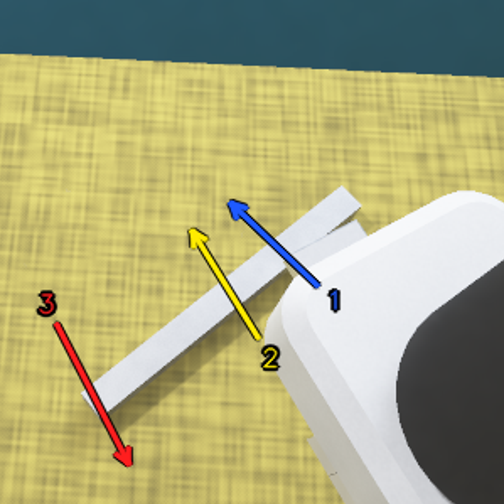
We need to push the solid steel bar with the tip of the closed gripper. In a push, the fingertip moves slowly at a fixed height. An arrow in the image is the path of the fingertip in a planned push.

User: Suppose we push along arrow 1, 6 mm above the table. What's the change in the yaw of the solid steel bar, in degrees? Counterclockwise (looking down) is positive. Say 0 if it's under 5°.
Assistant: 34
